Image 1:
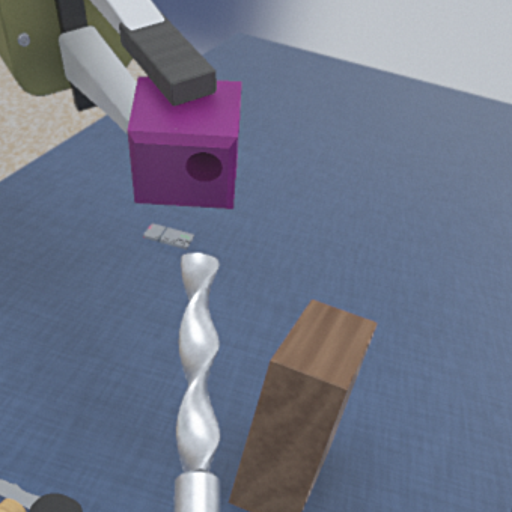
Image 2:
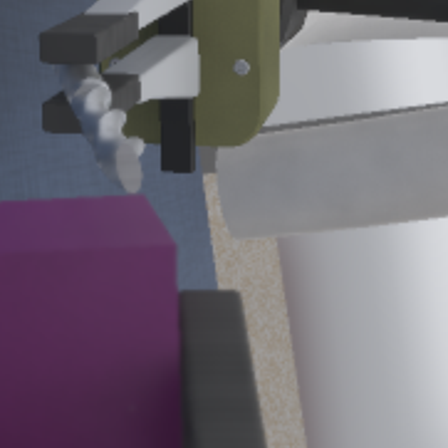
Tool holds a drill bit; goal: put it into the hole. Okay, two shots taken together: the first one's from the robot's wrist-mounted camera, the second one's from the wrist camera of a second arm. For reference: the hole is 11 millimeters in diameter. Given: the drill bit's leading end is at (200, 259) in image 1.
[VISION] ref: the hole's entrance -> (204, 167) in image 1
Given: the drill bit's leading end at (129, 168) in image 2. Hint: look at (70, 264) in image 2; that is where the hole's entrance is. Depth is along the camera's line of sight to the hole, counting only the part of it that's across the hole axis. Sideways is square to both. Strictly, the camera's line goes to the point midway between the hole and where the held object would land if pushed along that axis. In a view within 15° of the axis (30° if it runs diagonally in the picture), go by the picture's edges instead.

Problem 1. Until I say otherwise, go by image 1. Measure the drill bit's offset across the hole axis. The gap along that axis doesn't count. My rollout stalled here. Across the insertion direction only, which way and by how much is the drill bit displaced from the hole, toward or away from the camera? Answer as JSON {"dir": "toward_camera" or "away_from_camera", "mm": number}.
{"dir": "toward_camera", "mm": 14.1}
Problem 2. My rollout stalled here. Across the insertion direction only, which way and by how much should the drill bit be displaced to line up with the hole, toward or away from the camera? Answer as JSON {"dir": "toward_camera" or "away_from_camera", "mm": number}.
{"dir": "away_from_camera", "mm": 14.1}
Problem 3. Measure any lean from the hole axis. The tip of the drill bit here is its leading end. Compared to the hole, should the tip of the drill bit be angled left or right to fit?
Right.
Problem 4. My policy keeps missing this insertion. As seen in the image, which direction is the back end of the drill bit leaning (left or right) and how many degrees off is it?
Right, 4 degrees
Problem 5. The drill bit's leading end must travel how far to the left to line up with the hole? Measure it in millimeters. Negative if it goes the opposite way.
1.6
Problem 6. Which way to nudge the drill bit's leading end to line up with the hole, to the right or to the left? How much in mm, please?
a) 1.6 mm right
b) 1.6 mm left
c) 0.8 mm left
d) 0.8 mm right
b
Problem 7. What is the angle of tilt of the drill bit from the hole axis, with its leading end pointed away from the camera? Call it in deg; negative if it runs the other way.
-1
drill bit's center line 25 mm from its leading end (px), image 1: (199, 344)
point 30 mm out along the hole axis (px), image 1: (195, 242)
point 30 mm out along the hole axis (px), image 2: (55, 212)
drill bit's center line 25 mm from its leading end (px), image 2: (110, 134)
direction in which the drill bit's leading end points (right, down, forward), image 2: [0.08, 0.15, -0.99]
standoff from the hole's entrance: 48.8 mm
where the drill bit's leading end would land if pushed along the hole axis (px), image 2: (176, 239)
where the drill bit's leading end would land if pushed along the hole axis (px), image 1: (213, 128)
